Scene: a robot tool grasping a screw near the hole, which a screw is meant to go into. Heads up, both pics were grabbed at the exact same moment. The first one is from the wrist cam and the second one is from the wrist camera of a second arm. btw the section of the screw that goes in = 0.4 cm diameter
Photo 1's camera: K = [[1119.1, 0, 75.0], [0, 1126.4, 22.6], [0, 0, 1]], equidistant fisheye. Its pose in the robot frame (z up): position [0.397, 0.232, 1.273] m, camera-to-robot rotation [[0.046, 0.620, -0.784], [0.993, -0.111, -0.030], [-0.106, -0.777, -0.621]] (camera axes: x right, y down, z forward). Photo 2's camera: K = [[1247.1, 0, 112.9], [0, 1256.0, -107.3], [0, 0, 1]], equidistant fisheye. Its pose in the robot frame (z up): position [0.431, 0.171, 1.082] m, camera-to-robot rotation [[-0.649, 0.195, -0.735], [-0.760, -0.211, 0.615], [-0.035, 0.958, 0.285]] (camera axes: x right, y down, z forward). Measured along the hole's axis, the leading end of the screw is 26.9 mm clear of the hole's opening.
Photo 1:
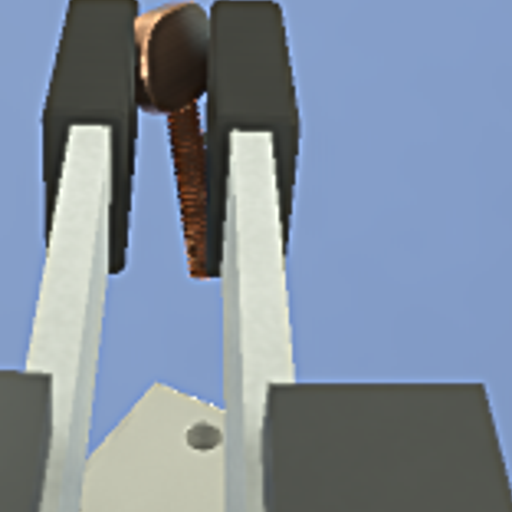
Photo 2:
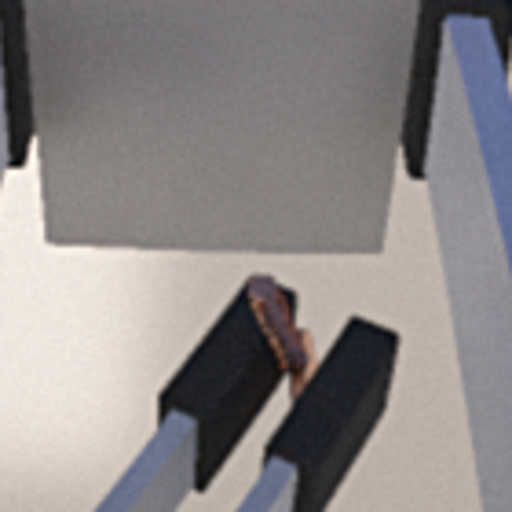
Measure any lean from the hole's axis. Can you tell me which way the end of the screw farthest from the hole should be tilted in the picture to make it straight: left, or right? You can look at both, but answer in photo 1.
Right

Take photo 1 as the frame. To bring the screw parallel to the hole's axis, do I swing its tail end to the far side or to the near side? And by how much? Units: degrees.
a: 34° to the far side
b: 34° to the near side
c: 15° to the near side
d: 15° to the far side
c

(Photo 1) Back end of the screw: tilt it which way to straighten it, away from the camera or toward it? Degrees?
Toward the camera, 15°

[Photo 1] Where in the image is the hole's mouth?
[203, 435]

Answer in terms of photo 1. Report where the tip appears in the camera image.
[206, 273]

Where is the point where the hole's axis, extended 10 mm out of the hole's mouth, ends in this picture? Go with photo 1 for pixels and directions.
[208, 380]

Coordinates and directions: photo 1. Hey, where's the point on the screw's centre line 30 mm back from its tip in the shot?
[167, 14]

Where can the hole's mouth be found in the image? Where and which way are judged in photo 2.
[264, 121]

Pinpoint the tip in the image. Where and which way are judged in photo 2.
[262, 286]

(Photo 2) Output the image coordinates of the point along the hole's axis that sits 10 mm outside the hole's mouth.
[260, 186]

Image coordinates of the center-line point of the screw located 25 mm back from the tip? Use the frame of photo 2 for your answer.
[303, 379]

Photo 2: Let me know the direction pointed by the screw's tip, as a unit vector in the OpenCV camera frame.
[-0.32, -0.75, -0.57]

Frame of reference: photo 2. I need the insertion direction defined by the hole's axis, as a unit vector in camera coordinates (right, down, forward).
[-0.03, -0.87, -0.50]

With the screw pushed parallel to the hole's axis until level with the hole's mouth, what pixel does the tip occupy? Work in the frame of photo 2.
[273, 125]

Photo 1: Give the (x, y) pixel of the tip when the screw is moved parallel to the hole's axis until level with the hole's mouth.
[193, 436]

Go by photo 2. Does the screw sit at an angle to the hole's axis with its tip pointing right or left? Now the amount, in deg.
left, 16°

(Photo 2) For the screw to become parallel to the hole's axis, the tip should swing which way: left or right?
right
